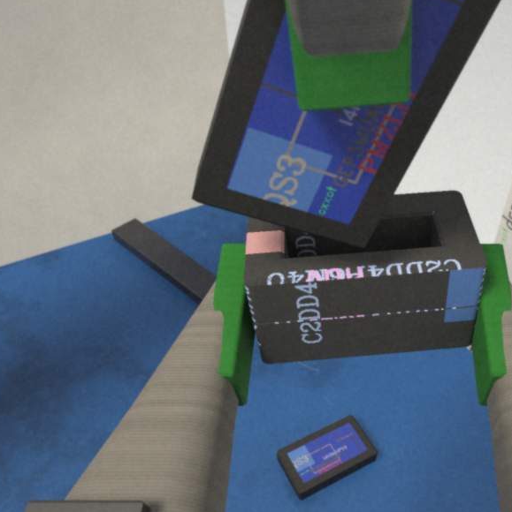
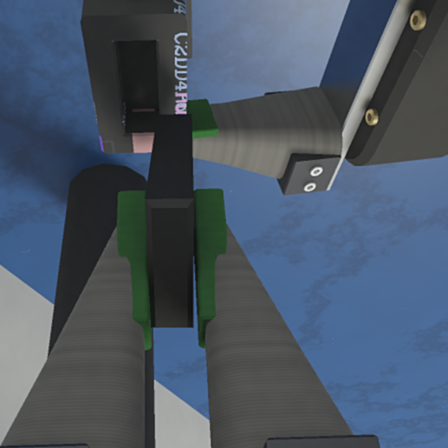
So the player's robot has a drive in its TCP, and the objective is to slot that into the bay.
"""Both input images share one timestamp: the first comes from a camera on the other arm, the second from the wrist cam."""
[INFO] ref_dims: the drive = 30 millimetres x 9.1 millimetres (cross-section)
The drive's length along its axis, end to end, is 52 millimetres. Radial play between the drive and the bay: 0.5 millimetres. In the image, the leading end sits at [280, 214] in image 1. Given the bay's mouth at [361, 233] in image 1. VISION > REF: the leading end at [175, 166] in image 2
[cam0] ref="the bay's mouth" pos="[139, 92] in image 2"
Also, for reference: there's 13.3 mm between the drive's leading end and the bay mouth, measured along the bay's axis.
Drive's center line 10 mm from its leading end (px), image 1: [300, 167]
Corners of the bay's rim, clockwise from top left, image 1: [284, 223], [432, 212], [442, 244], [283, 256]
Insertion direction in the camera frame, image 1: [0.02, 0.71, 0.70]
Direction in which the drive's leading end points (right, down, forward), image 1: [-0.40, 0.70, 0.58]
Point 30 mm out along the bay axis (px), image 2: [138, 178]
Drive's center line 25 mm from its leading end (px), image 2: [173, 208]
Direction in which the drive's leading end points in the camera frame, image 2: [0.02, -0.50, 0.86]
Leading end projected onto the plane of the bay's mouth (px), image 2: [174, 131]
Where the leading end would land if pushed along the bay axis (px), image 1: [288, 270]
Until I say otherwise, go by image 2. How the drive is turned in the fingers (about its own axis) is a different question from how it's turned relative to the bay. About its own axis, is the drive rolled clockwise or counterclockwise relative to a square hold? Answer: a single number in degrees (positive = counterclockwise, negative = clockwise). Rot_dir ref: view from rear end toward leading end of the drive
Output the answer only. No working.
0
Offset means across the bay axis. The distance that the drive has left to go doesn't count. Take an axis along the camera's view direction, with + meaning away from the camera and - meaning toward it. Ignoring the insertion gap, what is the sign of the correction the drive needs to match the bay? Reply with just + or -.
-
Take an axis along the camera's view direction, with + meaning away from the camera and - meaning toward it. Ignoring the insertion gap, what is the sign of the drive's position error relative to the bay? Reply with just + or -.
+
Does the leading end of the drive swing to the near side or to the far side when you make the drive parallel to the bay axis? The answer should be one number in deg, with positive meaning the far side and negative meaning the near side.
-25
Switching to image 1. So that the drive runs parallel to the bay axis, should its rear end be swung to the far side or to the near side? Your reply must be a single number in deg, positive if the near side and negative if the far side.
2
